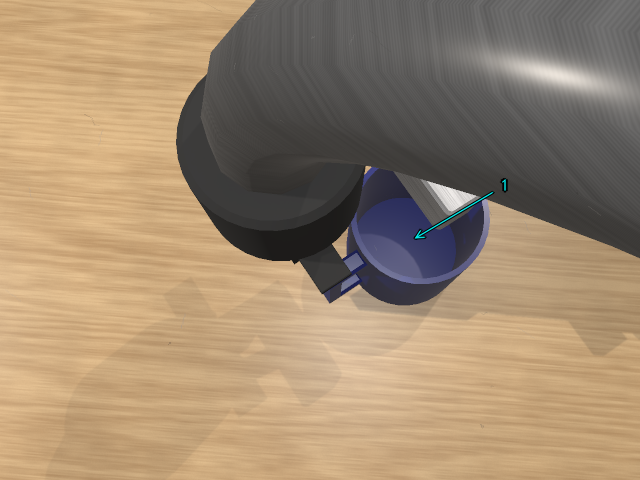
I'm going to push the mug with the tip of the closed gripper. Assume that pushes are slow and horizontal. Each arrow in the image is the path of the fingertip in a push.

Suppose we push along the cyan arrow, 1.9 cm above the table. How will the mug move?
It slides along with almost no turn.

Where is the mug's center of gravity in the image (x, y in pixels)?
(402, 241)
